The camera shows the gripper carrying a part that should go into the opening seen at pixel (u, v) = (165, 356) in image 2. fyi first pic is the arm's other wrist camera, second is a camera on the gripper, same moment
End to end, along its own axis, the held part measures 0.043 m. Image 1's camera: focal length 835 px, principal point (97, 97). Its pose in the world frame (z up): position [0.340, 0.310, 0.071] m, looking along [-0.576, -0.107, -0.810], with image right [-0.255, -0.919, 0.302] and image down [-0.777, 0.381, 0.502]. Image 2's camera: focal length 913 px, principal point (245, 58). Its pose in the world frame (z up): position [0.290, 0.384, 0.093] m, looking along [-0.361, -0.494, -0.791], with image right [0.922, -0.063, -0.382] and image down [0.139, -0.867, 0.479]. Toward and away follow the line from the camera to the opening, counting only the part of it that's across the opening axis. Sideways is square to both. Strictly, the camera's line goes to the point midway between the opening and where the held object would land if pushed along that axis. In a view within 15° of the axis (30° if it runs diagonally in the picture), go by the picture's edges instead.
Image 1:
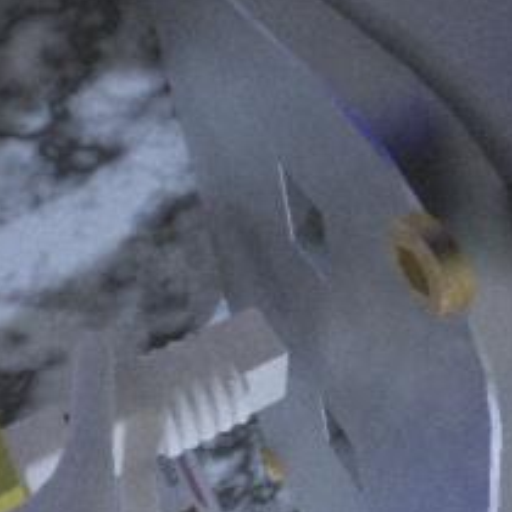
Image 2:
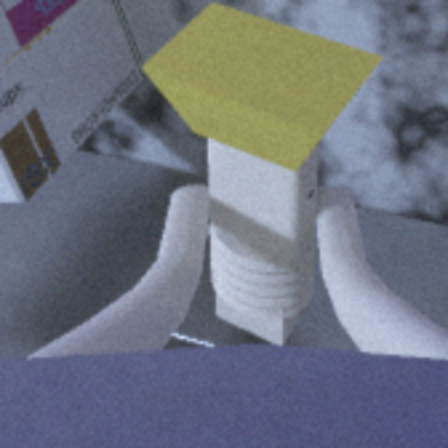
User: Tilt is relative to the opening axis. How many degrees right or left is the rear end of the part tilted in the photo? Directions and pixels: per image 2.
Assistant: 2° right.

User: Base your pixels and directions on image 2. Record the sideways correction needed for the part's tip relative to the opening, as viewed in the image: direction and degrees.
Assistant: Right, 2°

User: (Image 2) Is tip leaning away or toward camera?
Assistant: away

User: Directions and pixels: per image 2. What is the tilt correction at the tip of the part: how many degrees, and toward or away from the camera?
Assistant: 7° toward the camera

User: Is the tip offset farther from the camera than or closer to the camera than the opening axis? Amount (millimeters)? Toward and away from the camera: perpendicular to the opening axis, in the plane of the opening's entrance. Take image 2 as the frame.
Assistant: Farther, 2.2 mm

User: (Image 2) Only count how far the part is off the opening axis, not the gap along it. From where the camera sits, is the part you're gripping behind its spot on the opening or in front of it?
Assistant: Behind

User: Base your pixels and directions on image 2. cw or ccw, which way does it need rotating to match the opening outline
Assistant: ccw

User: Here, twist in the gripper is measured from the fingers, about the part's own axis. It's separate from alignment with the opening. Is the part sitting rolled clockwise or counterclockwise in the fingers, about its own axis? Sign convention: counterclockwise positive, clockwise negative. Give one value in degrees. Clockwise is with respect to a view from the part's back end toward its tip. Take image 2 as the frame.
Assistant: -29

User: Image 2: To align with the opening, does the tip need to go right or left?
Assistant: Left

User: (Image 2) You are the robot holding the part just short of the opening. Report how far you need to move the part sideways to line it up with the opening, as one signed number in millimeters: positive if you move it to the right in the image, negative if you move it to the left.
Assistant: -13.6 mm
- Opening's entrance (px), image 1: (340, 445)
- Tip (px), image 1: (270, 350)
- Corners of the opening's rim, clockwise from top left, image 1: (320, 395), (354, 449), (361, 495), (328, 442)
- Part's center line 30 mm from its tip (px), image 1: (43, 461)
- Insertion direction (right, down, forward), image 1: [0.92, -0.38, 0.11]
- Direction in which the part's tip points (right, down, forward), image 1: [0.91, -0.35, 0.24]
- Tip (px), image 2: (261, 313)
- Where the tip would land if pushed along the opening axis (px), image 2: (263, 331)
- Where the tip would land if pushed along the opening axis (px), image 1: (295, 339)
